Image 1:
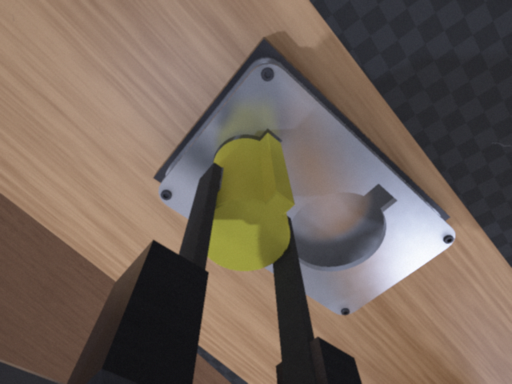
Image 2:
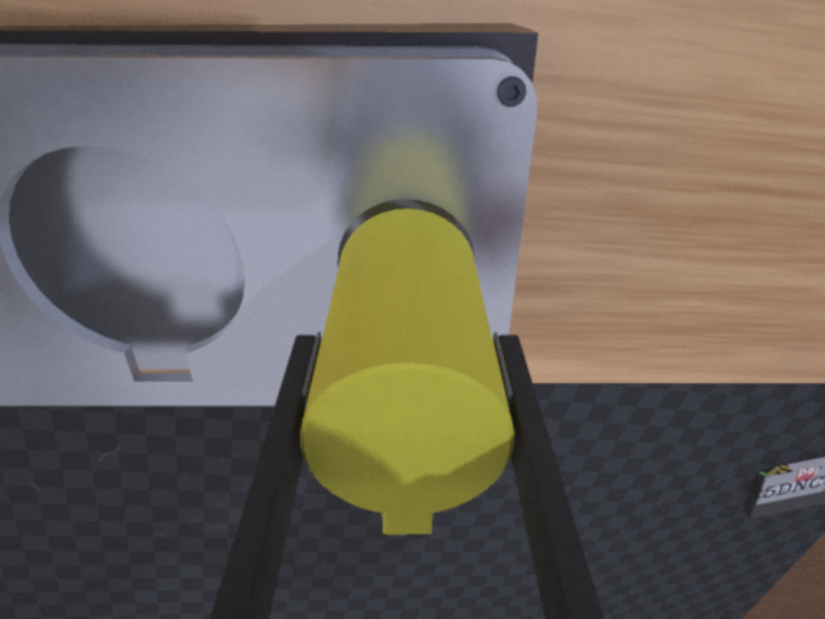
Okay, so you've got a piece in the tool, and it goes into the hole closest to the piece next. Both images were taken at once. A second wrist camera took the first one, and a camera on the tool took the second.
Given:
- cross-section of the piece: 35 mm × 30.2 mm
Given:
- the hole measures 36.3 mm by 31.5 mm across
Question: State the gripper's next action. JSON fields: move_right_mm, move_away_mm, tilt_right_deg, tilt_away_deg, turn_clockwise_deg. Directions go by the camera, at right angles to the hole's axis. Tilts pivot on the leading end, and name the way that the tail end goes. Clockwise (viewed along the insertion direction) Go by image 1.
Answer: {"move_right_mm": 0.2, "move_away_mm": 0.2, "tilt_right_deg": 0, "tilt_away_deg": 0, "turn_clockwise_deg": 0}
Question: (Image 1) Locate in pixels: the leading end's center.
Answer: [245, 168]
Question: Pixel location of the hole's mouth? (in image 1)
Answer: [246, 165]
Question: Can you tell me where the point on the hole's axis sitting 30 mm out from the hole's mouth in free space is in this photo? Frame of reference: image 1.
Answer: [245, 198]
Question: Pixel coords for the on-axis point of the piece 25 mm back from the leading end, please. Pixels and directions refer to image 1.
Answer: [245, 195]
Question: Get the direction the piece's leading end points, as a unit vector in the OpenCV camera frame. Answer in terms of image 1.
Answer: [-0.02, -0.50, 0.87]
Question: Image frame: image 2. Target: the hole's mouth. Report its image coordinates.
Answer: [406, 264]
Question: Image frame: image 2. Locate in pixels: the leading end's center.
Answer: [407, 271]
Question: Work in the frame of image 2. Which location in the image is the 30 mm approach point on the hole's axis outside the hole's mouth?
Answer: [405, 341]
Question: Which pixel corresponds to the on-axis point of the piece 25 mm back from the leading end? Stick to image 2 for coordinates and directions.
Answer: [407, 336]
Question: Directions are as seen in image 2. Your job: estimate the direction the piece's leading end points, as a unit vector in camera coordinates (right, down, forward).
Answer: [-0.01, -0.54, 0.84]
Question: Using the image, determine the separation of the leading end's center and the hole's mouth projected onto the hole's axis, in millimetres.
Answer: 3.2
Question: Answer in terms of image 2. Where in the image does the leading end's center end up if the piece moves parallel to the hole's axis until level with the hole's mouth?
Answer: [407, 264]
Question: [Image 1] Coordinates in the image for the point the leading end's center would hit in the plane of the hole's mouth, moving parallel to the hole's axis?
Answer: [245, 165]
